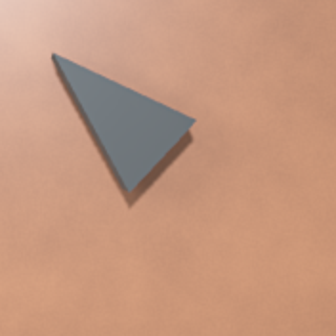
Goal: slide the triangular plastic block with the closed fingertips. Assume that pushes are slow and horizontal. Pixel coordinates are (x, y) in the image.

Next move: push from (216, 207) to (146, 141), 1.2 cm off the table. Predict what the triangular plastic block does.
It slides along with almost no turn.
